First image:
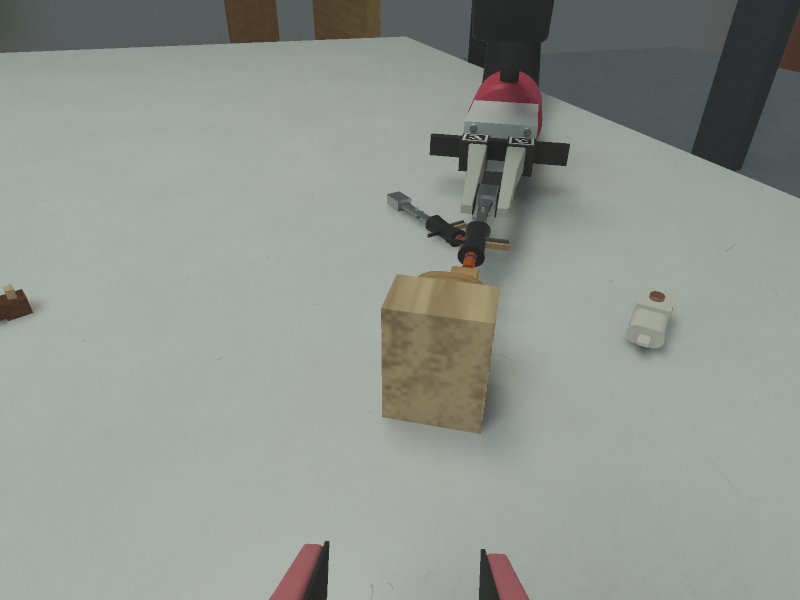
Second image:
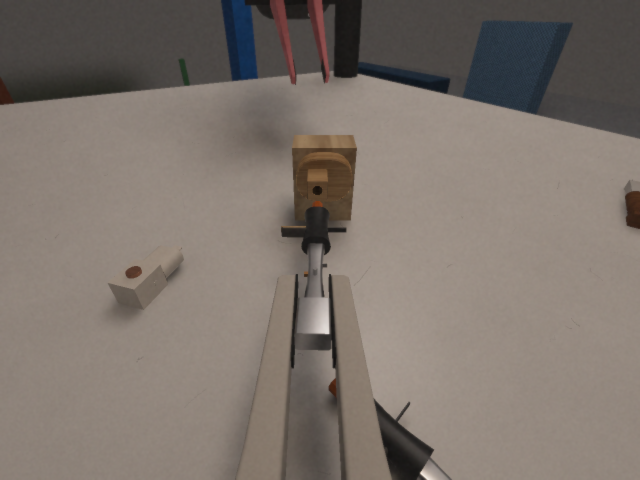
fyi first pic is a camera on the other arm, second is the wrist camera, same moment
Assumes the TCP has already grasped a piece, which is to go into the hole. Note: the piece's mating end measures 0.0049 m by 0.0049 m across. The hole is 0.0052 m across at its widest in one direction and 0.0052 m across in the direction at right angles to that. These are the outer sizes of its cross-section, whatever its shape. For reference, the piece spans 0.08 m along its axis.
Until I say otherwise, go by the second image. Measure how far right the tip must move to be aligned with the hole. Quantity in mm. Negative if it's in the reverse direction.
0.0
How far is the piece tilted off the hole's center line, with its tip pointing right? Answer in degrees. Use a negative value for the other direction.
1
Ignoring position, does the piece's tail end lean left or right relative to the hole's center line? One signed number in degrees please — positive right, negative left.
-1
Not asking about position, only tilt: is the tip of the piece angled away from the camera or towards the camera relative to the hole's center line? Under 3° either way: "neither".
neither
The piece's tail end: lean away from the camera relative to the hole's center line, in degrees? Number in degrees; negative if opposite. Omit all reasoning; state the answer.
-2
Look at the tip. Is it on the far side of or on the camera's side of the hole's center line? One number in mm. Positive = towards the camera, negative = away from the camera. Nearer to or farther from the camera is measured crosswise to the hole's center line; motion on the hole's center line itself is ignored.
-2.0
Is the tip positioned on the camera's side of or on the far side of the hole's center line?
far side
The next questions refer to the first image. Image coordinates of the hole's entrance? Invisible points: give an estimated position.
(464, 278)
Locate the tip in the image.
(467, 269)
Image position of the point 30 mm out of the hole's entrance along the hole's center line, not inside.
(473, 244)
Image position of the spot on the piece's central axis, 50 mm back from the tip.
(482, 215)
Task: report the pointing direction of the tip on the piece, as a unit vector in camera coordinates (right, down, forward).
[-0.24, 0.56, -0.79]
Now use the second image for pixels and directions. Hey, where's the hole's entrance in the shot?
(317, 190)
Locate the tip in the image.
(317, 205)
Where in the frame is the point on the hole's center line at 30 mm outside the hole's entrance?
(317, 223)
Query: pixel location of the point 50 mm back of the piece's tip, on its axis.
(315, 271)
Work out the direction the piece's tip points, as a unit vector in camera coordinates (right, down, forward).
[0.03, -0.56, 0.83]
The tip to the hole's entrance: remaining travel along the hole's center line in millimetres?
10.8 mm
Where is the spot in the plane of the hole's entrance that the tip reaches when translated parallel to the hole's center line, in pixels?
(317, 194)
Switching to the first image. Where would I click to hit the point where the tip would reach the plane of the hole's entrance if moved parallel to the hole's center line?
(464, 282)
